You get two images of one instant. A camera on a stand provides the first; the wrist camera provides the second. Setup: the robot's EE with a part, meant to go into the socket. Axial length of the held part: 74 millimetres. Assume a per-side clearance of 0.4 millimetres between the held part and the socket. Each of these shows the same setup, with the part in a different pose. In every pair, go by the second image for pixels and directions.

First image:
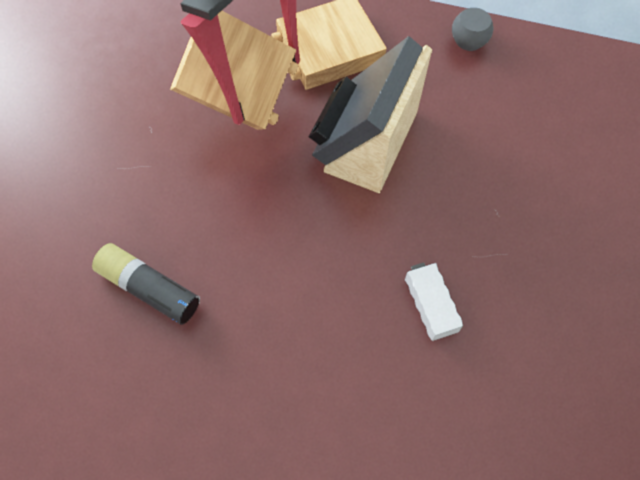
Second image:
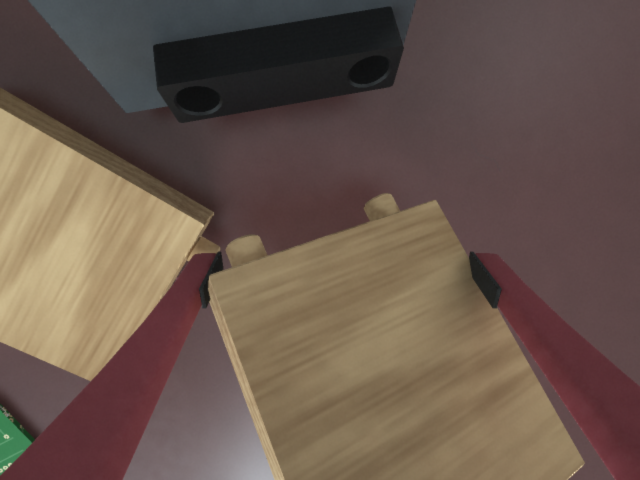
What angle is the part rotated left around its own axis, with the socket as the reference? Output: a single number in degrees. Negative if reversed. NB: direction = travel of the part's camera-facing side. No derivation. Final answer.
-18
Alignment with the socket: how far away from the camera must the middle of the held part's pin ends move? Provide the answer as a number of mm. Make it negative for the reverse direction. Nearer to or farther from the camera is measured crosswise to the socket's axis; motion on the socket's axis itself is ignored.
-17.8
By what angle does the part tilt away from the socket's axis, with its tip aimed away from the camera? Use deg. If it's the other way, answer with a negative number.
0
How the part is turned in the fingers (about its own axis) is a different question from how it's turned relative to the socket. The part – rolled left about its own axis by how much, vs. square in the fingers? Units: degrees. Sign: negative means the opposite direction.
-18
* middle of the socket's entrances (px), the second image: (285, 86)
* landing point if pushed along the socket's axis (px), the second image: (296, 128)
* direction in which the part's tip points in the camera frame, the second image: [-0.41, -0.88, 0.24]

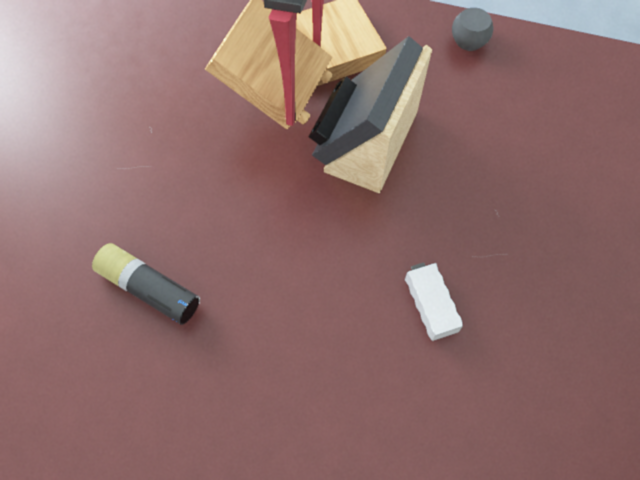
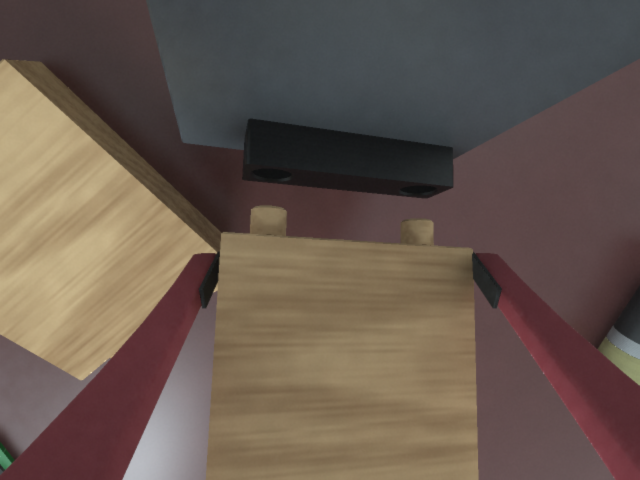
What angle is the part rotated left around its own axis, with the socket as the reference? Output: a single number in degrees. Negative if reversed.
0
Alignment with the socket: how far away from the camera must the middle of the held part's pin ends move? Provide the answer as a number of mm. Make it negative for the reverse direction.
-0.1
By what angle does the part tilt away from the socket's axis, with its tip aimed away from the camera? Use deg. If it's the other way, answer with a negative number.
0
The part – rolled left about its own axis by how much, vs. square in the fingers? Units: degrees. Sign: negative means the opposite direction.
-15
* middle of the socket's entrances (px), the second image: (348, 183)
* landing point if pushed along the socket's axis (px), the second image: (347, 183)
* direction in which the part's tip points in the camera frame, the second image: [0.03, -0.99, 0.13]

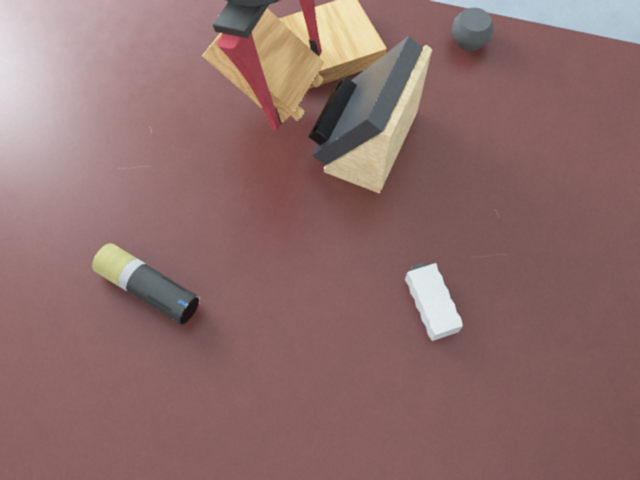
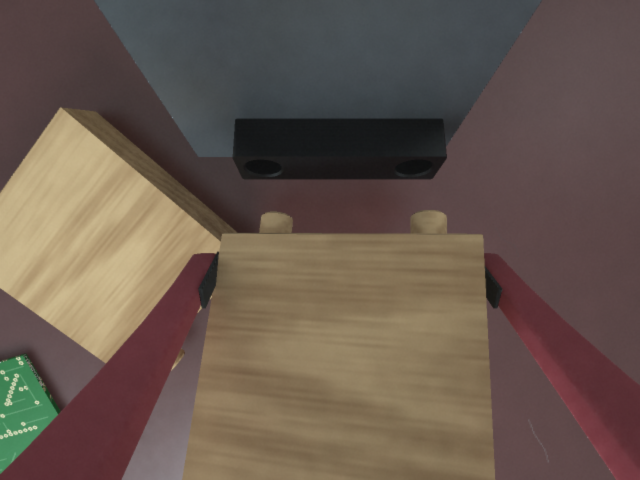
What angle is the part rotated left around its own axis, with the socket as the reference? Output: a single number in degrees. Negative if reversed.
13
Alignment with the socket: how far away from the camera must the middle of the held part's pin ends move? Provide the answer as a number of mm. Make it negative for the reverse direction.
-2.0
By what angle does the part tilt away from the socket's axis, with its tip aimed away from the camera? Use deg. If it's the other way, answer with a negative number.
2
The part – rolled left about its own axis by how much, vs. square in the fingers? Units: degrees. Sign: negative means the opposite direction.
13
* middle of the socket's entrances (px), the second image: (338, 168)
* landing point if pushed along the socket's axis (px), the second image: (348, 171)
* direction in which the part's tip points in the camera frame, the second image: [0.08, -0.95, 0.29]

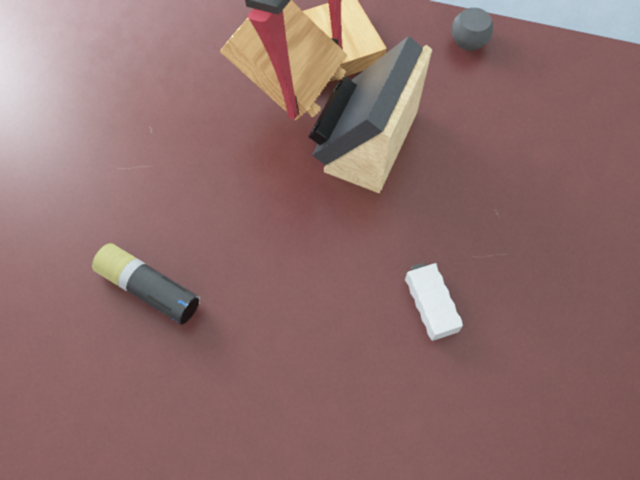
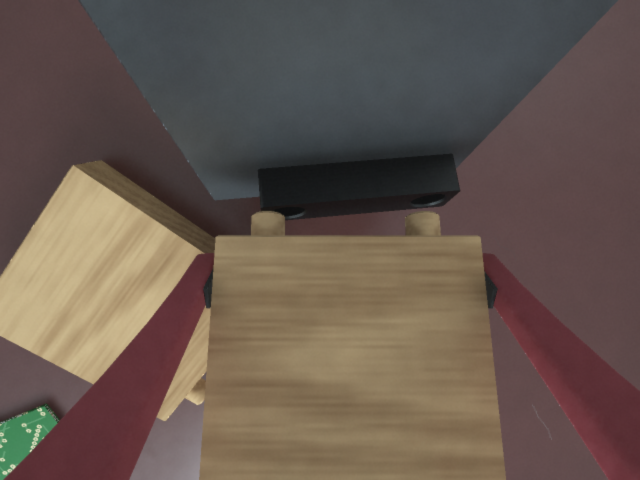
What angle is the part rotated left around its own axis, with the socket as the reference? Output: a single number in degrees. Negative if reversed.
3
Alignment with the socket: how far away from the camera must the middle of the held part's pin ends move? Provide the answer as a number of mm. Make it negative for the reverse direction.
6.9
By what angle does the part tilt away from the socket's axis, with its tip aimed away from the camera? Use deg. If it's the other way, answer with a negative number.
1
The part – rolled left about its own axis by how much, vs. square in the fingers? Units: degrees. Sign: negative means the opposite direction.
0
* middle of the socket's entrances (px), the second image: (358, 206)
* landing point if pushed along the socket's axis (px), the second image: (343, 200)
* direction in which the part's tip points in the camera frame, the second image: [0.00, -0.97, 0.24]

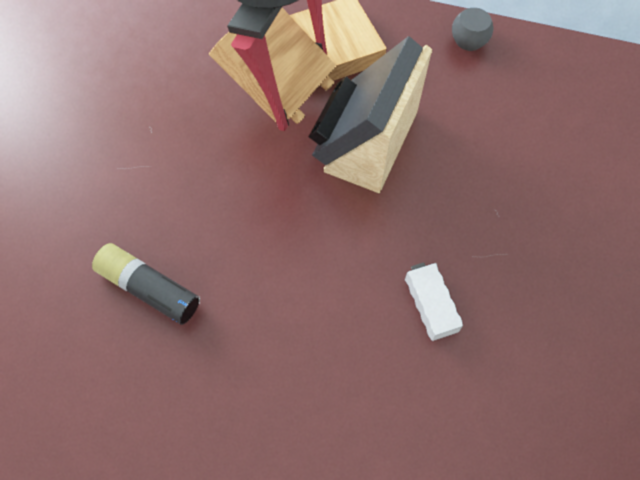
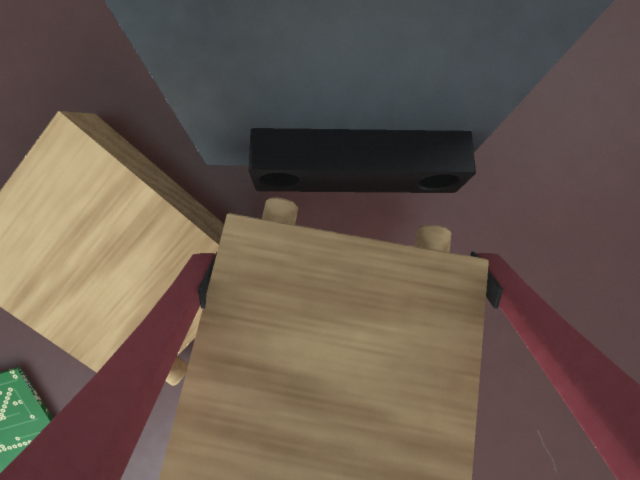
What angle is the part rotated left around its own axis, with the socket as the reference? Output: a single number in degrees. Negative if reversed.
1
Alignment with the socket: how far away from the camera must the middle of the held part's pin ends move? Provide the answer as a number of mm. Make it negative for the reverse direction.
-5.2
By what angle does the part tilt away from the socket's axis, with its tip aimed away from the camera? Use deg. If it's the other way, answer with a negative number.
1
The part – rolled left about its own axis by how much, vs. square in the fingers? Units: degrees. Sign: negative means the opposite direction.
0
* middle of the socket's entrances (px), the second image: (359, 182)
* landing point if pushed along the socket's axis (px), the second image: (356, 190)
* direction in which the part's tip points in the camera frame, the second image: [0.18, -0.95, 0.24]

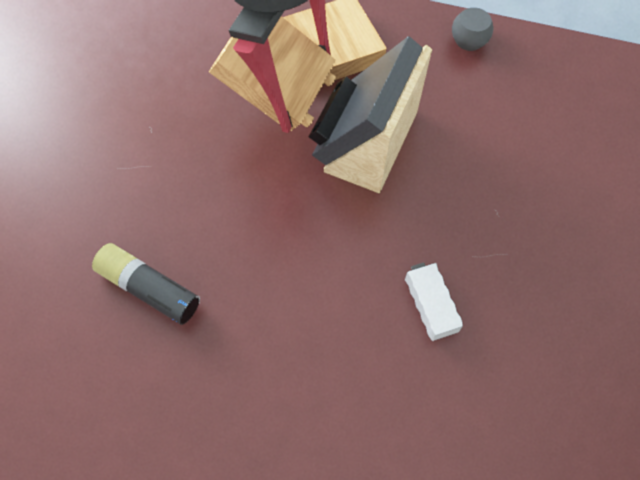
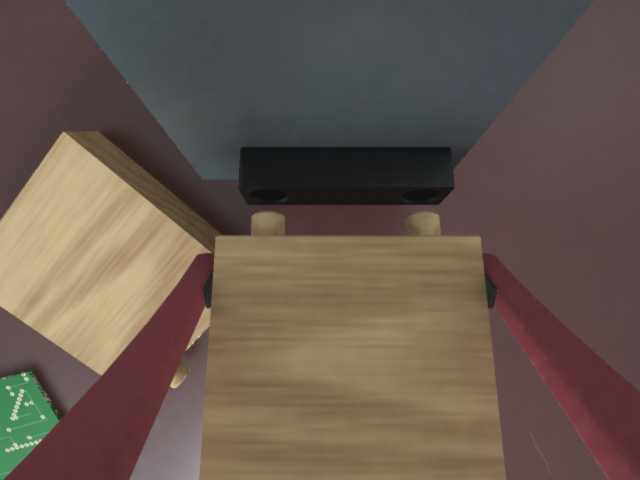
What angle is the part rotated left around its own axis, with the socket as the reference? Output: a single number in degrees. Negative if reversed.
0
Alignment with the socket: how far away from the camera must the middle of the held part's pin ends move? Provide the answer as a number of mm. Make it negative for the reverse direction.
0.0
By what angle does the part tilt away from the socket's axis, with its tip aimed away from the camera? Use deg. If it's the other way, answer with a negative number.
0
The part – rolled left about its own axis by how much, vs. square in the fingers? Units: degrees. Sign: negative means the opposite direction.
0
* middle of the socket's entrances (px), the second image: (344, 196)
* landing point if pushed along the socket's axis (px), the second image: (344, 196)
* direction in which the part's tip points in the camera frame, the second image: [0.00, -0.97, 0.24]
